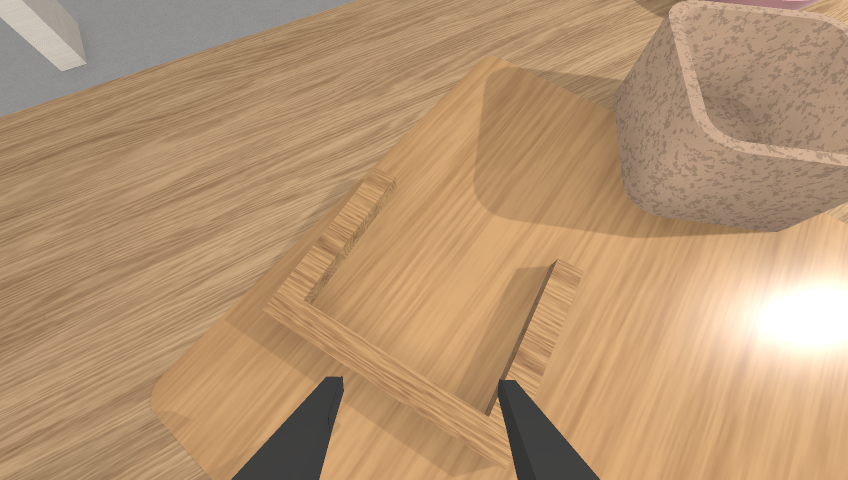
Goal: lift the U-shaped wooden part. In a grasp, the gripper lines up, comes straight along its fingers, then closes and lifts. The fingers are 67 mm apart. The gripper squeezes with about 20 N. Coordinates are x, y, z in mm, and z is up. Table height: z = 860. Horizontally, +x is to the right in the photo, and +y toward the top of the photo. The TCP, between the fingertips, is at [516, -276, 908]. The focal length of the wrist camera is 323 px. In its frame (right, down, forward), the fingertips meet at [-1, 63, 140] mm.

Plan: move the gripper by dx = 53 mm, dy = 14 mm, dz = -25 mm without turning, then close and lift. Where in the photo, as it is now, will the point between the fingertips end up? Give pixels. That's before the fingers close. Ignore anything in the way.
[521, 356]

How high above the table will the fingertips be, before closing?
22 mm

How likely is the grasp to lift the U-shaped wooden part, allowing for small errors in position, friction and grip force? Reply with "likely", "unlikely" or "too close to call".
unlikely
